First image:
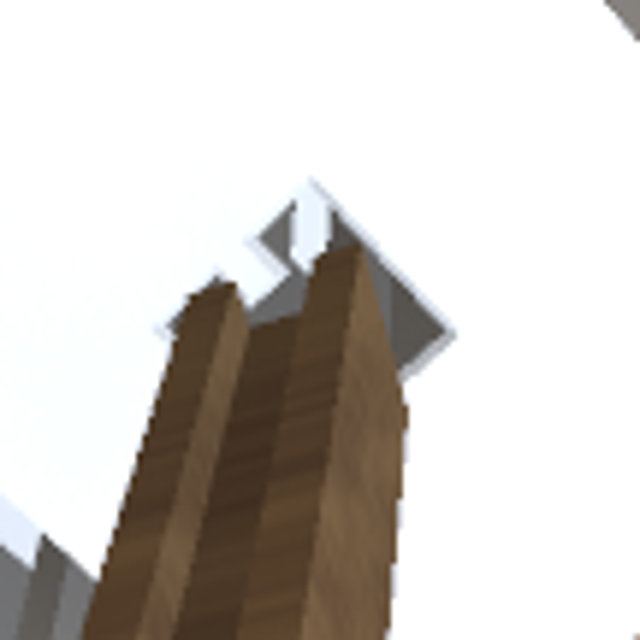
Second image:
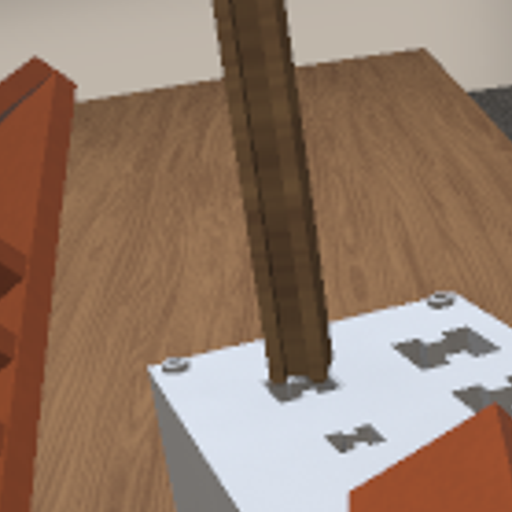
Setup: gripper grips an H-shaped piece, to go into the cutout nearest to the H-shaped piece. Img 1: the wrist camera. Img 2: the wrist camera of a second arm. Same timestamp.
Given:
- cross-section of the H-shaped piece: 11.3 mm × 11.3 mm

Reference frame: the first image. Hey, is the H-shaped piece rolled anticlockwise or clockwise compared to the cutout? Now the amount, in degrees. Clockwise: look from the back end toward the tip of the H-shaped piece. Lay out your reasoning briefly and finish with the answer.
Across its tip, its midline runs from (224, 372) to (377, 328)
Matched to the cutout, that would run from (242, 402) to (360, 296)
So it's rolled about 26° clockwise
So: 26° clockwise
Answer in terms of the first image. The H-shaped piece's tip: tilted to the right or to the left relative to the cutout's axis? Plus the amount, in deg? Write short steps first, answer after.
Tip at (300, 350)
30 mm back along its center line: (262, 543)
If it were straight, that would be at (285, 566)
The difference has a component of 24.3 px to the left
At about 18.51 px/mm, that's 24.3 / 18.51 = 1.3 mm
Its back end leans asin(1.3 / 30) = 2° that way, so its tip points to the right
So: 2° right
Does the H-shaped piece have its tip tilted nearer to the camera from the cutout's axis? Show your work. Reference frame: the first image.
If it were straight, the H-shaped piece would be seen about 22° from end-on
It's seen about 20° from end-on
Its back end leans 22 - 20 = 2° nearer to the camera, so its tip points further from the camera
So: No
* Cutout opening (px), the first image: (304, 331)
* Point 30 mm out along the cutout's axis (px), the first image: (290, 541)
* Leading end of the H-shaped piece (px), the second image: (302, 373)
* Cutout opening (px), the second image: (302, 384)
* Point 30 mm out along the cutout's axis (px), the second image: (280, 242)
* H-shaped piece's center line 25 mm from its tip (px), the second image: (286, 256)
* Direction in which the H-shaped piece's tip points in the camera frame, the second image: [0.15, 0.92, 0.38]
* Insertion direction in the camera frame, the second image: [0.16, 0.93, 0.32]
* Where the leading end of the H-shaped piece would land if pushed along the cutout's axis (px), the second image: (304, 383)
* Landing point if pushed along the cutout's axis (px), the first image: (301, 336)
